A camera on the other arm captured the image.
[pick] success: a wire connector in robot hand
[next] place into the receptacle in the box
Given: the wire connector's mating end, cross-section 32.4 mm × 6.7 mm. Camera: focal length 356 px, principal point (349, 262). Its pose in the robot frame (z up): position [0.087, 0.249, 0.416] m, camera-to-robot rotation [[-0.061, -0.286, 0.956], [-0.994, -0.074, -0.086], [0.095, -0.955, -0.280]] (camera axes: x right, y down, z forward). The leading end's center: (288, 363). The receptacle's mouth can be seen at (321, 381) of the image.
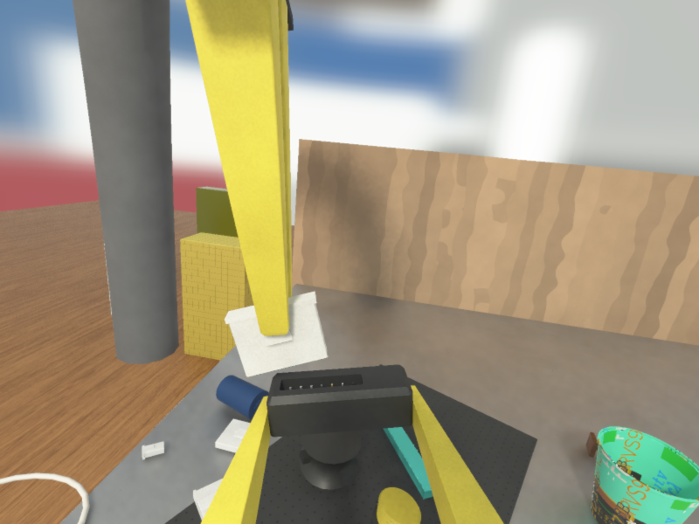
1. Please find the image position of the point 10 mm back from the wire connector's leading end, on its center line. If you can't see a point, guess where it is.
(281, 341)

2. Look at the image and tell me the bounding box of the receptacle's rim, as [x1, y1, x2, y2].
[279, 373, 363, 390]

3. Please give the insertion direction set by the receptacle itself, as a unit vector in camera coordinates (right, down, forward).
[0.04, 0.96, 0.28]

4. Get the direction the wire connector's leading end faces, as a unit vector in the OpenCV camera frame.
[0.19, 0.93, 0.30]

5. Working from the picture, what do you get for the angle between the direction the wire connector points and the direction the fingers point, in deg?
9°

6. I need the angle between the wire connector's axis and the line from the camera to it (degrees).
60°

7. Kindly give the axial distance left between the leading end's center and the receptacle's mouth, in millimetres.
8.4 mm

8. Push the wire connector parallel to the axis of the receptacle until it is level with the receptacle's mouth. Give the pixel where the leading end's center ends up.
(289, 381)

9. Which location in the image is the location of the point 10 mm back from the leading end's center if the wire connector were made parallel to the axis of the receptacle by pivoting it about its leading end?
(285, 340)

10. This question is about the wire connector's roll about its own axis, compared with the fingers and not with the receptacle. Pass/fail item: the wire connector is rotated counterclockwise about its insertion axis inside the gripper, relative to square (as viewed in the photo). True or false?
True

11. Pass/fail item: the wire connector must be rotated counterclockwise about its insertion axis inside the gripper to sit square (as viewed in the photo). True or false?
False

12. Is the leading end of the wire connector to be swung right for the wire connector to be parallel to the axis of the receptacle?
No

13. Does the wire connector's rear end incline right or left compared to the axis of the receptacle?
Left

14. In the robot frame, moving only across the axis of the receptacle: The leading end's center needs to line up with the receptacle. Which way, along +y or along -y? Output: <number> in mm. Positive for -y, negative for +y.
12.7

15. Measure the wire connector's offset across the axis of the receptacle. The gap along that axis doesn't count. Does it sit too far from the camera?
Yes.

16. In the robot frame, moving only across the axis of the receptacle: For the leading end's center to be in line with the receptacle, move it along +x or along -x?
-x

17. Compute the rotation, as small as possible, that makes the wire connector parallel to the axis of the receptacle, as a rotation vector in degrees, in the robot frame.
[9, 1, 0]

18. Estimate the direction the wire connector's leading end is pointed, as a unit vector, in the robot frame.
[0.01, -0.29, -0.96]

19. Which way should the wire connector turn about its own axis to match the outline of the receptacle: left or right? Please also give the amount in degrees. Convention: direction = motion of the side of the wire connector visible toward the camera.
Left, 4°

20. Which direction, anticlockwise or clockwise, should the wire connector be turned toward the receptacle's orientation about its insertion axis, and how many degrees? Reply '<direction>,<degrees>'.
clockwise,4
